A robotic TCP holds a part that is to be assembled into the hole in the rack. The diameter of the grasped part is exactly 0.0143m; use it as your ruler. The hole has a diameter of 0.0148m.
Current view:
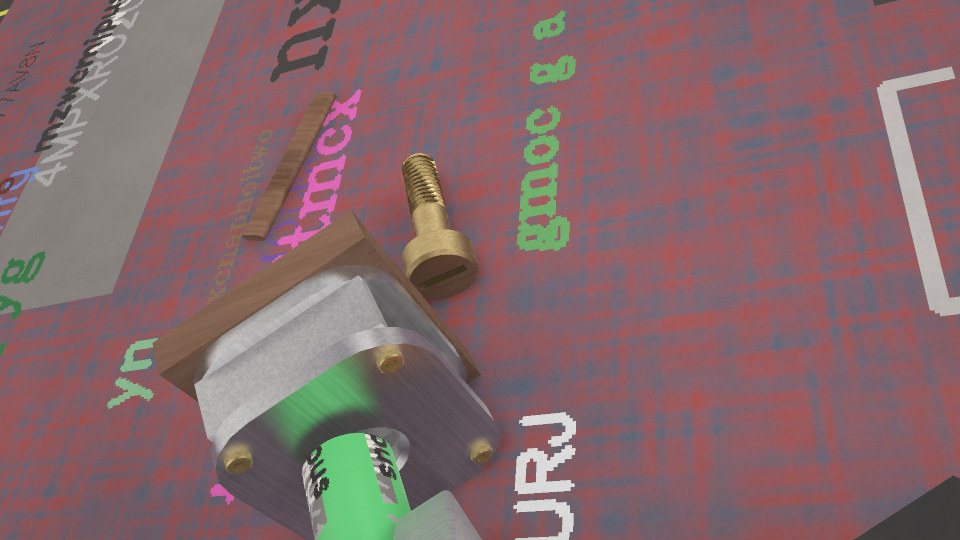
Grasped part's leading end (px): [347, 463]
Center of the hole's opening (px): [361, 463]
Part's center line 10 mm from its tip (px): [360, 515]
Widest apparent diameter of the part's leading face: 94 px
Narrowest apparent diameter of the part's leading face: 60 px
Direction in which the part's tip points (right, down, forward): [-0.30, -0.58, 0.76]
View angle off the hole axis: 55 degrees
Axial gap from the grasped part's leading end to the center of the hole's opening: 2.6 mm
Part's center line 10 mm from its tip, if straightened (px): [367, 516]
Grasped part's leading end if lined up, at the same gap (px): [366, 475]
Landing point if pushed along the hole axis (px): [343, 450]
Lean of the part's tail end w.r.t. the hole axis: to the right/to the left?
Left
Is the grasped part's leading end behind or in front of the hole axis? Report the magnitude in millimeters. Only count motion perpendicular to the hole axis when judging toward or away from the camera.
5.0 mm in front
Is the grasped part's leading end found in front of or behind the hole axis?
In front
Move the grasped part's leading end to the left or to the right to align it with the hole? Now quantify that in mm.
2.0 mm right
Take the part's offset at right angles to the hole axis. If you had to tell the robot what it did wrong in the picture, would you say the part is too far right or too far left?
I'd say it's too far left.
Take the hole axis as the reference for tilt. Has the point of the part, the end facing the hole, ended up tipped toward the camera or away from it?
Away from it
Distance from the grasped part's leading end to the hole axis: 5.4 mm
